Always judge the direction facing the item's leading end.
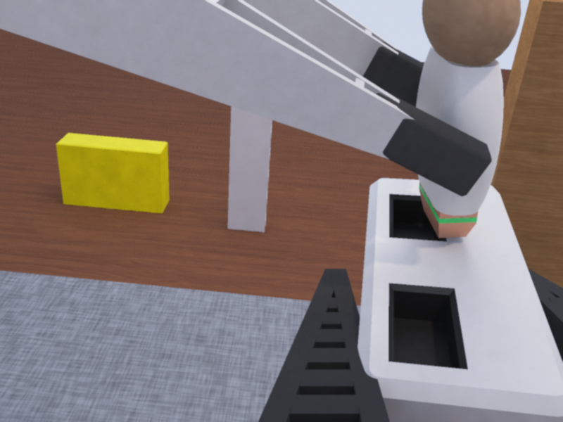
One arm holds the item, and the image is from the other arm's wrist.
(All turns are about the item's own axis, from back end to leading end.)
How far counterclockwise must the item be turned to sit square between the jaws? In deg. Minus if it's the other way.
11

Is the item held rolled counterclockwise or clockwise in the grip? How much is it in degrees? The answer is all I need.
Clockwise, 11°
